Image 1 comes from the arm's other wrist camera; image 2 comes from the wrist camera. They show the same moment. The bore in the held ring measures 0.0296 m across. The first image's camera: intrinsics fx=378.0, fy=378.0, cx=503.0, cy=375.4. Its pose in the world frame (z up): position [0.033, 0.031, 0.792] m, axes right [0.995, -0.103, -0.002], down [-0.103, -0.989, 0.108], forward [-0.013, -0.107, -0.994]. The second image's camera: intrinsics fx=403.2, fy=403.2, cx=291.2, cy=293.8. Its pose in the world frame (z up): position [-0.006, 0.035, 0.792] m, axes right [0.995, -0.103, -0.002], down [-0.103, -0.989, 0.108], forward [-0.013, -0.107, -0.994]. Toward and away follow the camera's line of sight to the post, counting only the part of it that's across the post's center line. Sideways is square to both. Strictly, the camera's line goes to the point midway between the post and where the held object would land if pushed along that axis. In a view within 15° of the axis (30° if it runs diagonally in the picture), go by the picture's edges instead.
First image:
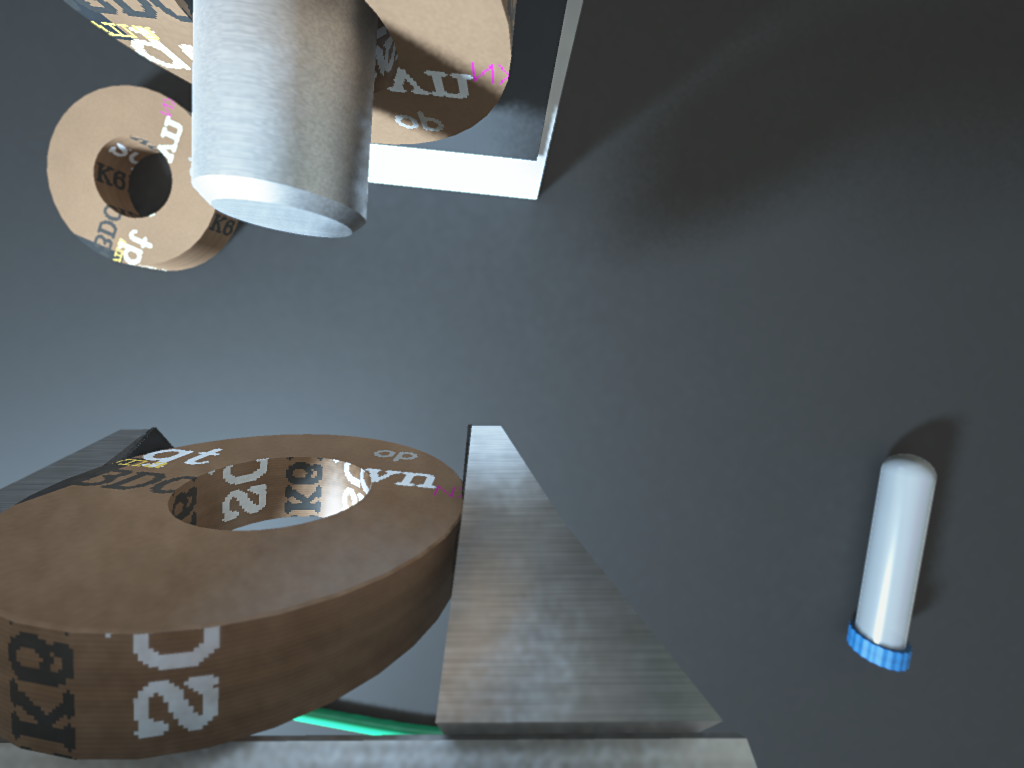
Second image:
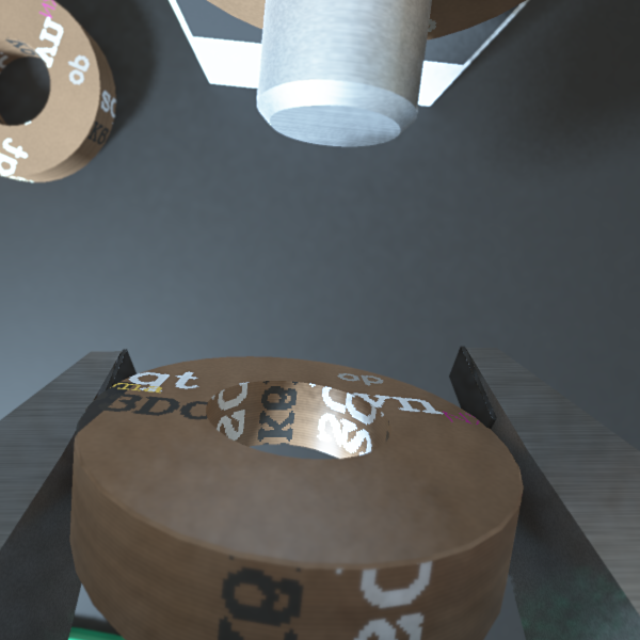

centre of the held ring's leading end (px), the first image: [281, 485]
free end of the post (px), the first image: [287, 220]
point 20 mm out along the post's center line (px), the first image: [282, 349]
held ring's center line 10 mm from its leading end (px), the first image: [279, 540]
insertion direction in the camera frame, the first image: [0.10, -0.99, -0.11]
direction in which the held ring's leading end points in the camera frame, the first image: [0.10, -0.99, -0.11]
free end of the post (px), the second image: [333, 128]
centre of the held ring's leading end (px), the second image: [298, 411]
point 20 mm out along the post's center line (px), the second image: [319, 266]
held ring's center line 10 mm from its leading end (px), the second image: [292, 469]
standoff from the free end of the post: 43.9 mm
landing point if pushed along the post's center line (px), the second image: [327, 133]
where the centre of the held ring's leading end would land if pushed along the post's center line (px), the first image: [291, 224]
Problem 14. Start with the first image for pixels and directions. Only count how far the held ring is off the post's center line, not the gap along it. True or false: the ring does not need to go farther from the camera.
True
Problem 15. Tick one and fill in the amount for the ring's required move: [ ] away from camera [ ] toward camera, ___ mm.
Toward camera, 2.5 mm
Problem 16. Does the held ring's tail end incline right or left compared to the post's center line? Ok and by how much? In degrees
0°
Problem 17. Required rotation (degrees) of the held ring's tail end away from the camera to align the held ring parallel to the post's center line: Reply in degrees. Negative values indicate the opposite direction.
0
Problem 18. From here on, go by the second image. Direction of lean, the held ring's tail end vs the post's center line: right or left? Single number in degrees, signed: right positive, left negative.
0
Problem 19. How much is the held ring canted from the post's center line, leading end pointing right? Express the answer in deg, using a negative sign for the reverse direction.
0
